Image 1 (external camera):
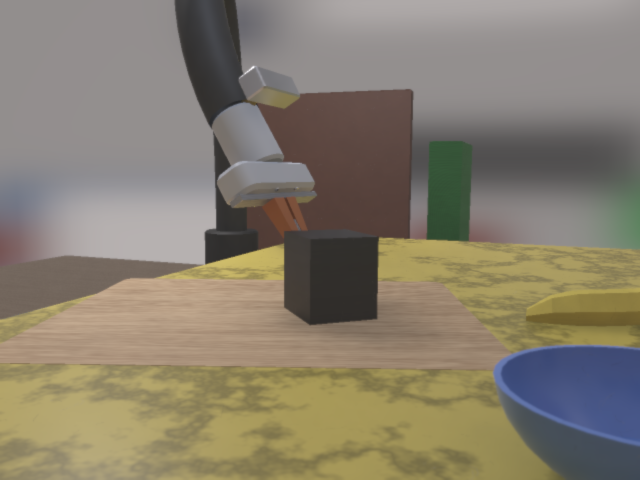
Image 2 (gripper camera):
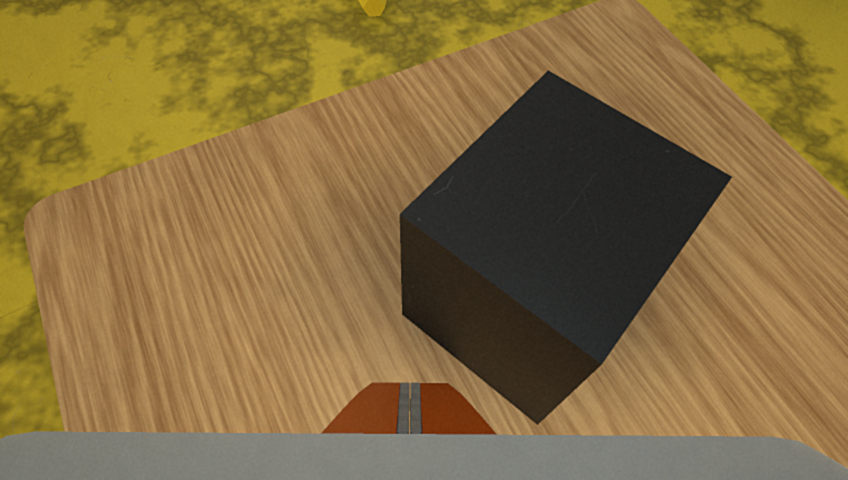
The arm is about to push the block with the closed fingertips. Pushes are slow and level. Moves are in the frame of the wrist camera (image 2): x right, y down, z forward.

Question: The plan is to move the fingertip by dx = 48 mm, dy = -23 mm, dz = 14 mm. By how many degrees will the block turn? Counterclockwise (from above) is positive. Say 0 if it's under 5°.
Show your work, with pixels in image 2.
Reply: The push goes from (409, 404) to (587, 304).
In image 2, it goes mostly right.
The center of mass is at (542, 255). Projected to the push's height, it's at (551, 236).
The push's line passes below the center of mass.
Pushing right, below the center of mass, turns it counterclockwise.
Answer: 30

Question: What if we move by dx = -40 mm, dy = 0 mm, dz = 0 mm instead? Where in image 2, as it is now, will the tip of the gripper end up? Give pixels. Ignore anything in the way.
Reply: (246, 404)

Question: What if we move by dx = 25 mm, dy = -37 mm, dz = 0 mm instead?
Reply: (509, 251)

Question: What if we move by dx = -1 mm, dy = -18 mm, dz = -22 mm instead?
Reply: (400, 350)

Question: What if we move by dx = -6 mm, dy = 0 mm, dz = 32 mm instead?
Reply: (394, 372)

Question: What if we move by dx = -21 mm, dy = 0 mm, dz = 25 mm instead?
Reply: (339, 379)
